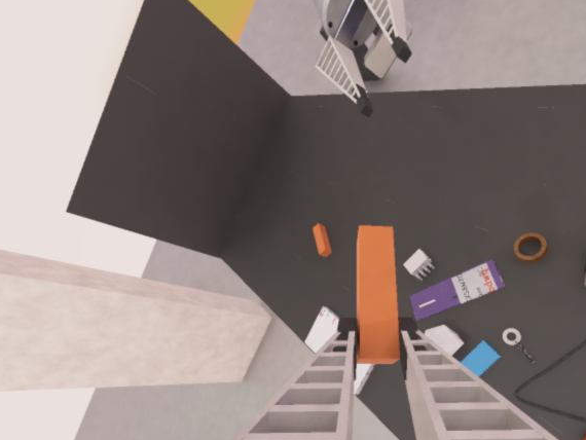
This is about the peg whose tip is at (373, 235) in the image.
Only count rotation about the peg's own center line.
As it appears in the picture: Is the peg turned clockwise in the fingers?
Yes
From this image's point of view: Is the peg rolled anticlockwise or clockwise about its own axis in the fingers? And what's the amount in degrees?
5° clockwise
